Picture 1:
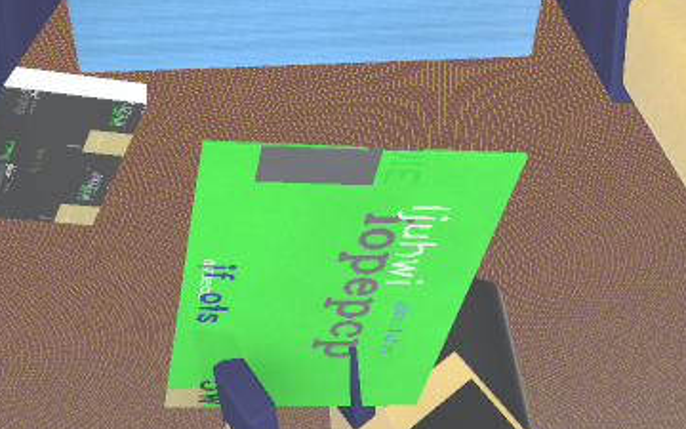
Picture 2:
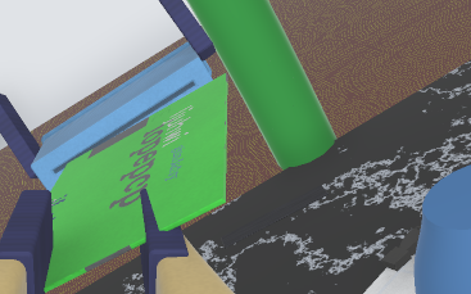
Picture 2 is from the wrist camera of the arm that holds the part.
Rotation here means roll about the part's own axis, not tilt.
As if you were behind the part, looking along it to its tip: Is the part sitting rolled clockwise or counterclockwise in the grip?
Counterclockwise

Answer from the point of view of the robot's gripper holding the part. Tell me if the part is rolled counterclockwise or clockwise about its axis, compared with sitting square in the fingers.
Counterclockwise

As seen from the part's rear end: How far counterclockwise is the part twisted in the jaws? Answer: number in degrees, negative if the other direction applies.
+32.3

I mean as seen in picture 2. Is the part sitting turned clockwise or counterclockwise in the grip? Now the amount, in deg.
Counterclockwise, 32.3 degrees
